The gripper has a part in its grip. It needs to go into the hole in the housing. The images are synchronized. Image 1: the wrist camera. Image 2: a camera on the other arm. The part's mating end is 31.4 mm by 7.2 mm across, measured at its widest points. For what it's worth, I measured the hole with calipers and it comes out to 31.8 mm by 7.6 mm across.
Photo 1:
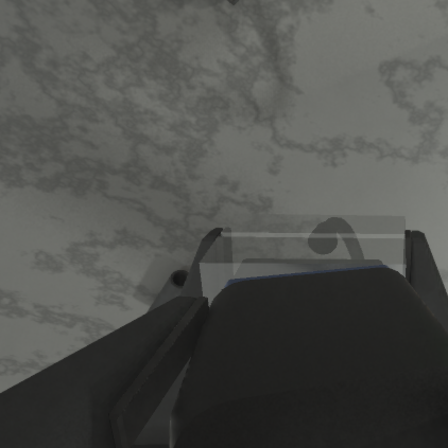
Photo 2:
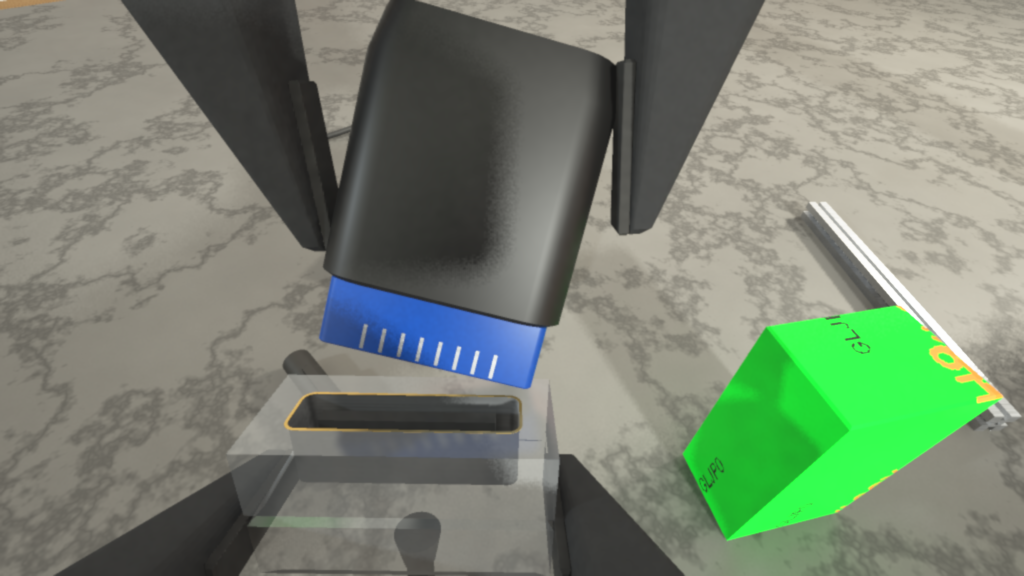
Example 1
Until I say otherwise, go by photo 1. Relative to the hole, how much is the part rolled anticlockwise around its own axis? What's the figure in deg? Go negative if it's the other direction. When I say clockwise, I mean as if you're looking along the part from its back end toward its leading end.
0
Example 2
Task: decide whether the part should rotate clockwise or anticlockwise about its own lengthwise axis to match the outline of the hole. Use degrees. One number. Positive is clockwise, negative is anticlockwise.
0
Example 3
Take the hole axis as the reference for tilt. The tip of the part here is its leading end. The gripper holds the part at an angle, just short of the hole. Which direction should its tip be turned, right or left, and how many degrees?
Right, 9 degrees
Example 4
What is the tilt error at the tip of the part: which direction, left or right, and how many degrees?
Left, 9°
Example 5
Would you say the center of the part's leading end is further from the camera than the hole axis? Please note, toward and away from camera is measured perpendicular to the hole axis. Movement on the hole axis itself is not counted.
No
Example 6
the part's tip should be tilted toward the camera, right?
yes
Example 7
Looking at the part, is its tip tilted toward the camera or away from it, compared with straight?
away
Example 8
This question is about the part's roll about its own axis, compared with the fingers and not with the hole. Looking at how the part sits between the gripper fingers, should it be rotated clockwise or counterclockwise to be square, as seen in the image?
Clockwise
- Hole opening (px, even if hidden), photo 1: [305, 299]
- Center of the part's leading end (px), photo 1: [311, 288]
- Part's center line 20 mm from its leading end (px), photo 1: [319, 331]
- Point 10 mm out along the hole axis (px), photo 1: [296, 331]
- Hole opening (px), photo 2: [407, 411]
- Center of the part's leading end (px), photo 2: [428, 359]
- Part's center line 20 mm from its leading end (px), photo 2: [459, 229]
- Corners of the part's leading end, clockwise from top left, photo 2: [315, 340], [333, 329], [527, 375], [531, 391]
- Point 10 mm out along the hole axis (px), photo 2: [402, 351]
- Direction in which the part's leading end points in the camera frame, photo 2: [-0.25, 0.96, 0.13]
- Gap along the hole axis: 5.0 mm
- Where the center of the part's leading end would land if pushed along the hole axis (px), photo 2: [430, 386]
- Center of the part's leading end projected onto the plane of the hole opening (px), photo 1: [315, 274]
